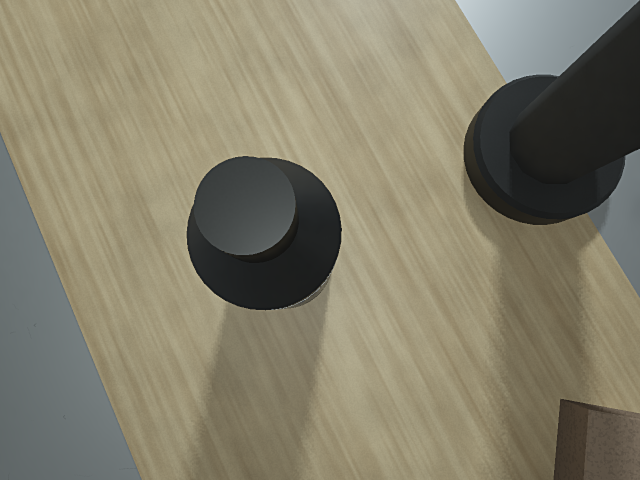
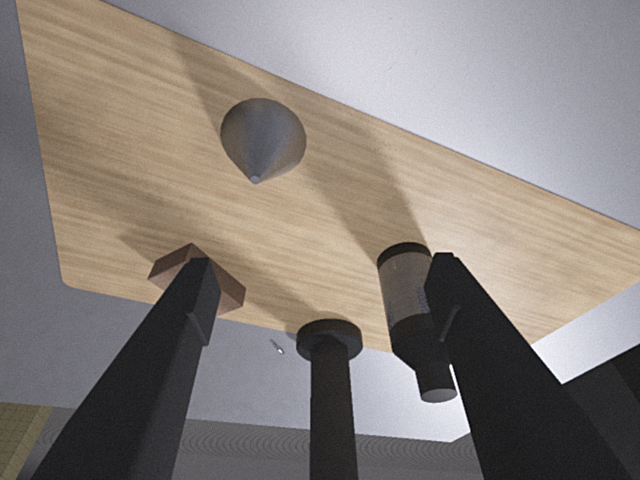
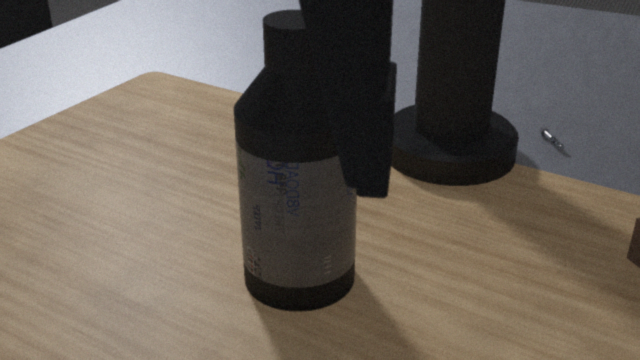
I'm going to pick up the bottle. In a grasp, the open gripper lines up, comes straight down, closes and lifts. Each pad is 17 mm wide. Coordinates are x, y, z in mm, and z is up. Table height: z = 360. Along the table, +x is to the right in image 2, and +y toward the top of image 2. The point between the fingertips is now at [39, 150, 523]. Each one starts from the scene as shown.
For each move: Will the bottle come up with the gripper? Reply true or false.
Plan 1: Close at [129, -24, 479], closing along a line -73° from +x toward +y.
true
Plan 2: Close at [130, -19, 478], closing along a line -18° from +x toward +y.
true
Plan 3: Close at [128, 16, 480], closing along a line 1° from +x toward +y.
false
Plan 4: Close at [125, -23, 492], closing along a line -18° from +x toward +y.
true
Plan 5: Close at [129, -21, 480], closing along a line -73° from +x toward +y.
true
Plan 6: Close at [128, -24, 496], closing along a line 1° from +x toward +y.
true
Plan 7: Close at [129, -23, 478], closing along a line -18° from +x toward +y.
true
